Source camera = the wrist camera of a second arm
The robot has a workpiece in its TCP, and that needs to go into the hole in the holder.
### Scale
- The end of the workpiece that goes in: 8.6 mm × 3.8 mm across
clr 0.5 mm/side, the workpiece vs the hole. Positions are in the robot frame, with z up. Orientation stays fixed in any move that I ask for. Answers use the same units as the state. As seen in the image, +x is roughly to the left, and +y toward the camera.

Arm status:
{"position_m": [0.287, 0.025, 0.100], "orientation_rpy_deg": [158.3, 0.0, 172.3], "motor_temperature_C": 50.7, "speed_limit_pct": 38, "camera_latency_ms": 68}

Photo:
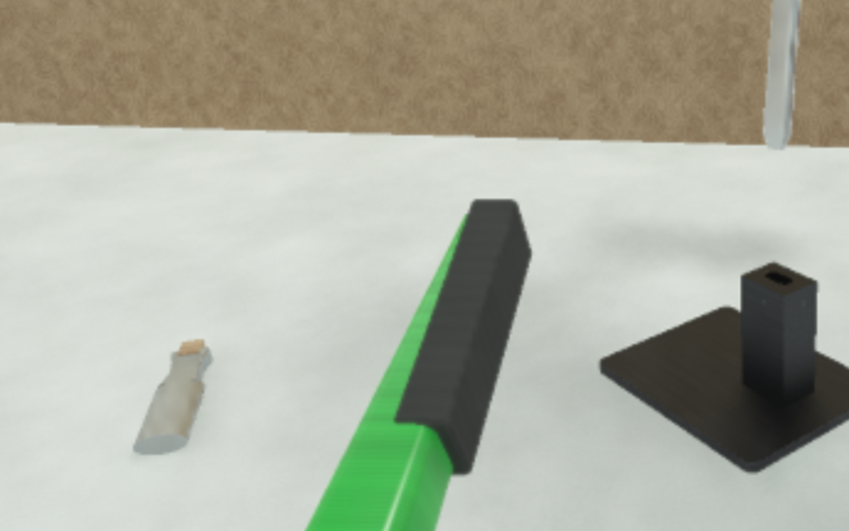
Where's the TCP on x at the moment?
0.287
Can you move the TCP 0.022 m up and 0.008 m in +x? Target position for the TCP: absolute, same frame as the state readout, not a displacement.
[0.295, 0.025, 0.122]
